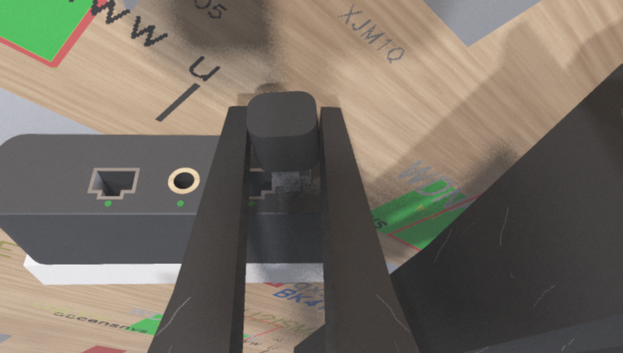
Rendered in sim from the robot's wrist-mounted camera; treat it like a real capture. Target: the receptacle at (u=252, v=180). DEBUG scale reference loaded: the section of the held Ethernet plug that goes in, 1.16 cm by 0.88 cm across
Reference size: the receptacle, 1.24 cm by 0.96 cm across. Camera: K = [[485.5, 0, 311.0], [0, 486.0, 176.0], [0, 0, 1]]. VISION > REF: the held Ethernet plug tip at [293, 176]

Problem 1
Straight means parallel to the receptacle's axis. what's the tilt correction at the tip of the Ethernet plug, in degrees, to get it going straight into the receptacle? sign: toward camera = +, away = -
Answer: +3°

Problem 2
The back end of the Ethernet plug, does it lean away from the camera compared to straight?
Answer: No

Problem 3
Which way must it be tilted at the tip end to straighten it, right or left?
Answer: left

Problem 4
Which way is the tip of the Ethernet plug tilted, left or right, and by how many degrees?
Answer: Right, 6 degrees

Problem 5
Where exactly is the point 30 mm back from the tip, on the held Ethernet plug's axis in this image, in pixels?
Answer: [282, 120]

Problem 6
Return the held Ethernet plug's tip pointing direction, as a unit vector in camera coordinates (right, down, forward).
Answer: [0.06, 0.50, 0.86]

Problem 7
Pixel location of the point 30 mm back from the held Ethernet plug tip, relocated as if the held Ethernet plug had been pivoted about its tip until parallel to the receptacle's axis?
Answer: [294, 114]
